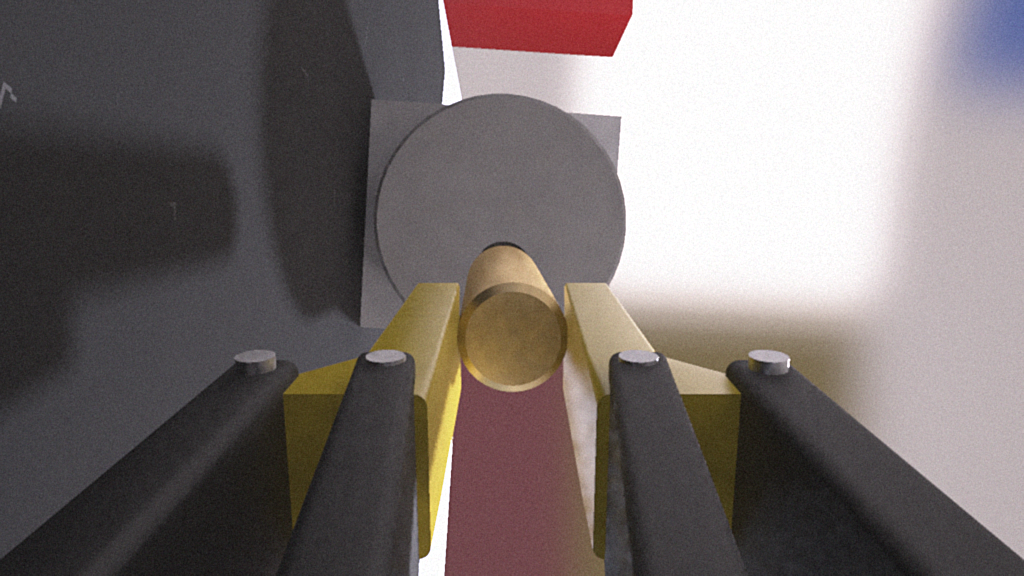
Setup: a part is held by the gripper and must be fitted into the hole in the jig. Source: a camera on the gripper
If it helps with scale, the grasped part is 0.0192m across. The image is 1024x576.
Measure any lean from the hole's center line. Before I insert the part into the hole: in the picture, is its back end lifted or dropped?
Dropped
